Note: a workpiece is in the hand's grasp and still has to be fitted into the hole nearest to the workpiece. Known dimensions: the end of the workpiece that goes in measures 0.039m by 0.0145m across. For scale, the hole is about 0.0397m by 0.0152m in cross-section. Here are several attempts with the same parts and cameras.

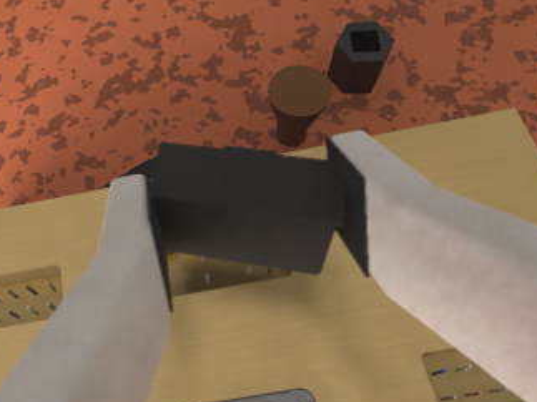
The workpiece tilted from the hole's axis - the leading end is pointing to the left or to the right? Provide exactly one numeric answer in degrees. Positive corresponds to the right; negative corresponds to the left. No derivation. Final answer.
-1
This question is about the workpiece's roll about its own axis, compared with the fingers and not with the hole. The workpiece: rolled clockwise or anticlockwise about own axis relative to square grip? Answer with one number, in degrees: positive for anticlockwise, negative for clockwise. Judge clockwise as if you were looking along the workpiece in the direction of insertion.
-20
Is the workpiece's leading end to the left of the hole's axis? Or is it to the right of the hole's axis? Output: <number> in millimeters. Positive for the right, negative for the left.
7.2
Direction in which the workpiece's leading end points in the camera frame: [0.13, 0.60, 0.79]

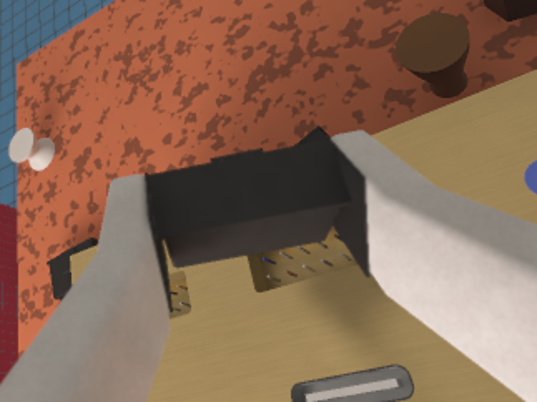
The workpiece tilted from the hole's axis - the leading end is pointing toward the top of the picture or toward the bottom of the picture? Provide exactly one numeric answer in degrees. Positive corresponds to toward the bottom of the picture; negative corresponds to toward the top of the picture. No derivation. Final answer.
18
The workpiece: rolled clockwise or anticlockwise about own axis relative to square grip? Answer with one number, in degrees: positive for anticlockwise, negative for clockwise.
0
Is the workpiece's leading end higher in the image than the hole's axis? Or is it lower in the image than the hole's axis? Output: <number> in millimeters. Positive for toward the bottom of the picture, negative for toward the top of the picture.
2.1
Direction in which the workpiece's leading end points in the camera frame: [0.16, 0.45, 0.88]

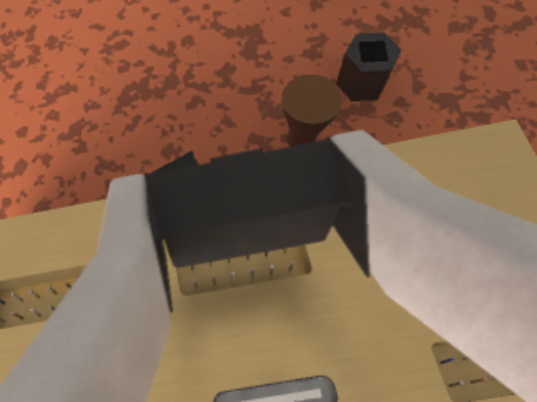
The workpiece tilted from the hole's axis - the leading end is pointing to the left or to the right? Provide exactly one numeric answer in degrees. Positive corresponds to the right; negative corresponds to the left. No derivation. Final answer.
0
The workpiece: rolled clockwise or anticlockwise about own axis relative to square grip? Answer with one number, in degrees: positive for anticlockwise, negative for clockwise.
0
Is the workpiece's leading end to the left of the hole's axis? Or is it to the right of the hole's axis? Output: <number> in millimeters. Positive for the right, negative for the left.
0.0
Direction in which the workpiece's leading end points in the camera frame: [0.16, 0.45, 0.88]
